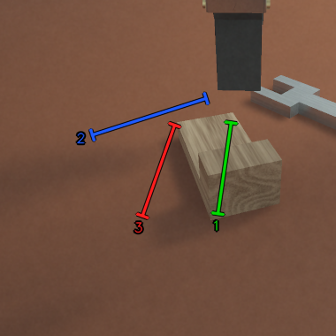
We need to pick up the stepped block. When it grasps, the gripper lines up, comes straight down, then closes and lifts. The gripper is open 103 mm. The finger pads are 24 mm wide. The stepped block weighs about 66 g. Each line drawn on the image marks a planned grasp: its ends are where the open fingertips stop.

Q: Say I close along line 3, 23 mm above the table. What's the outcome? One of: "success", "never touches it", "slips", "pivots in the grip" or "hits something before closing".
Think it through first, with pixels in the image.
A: Open fingertips: [142, 215] and [174, 125]
Way in: clear.
Between the pads: nothing. They close 8 mm short of it.
Answer: never touches it
